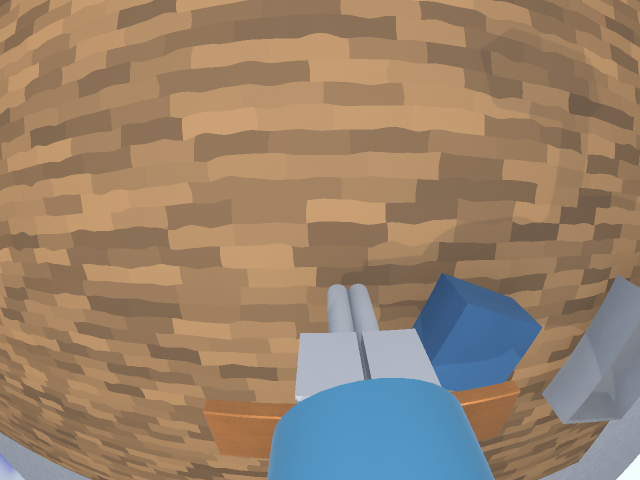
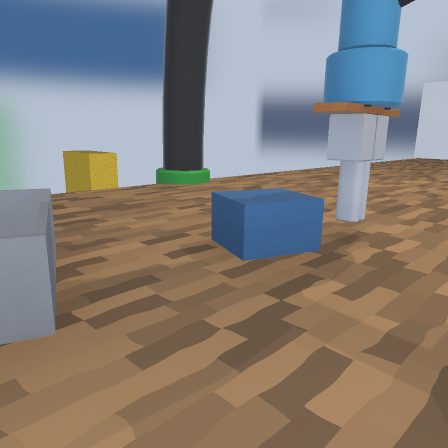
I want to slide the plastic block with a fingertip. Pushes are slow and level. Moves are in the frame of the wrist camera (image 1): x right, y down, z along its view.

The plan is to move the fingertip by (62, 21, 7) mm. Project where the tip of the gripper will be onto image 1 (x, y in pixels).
(449, 327)

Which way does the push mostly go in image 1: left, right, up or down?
right

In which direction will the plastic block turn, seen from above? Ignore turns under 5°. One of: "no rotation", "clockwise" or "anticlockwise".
no rotation
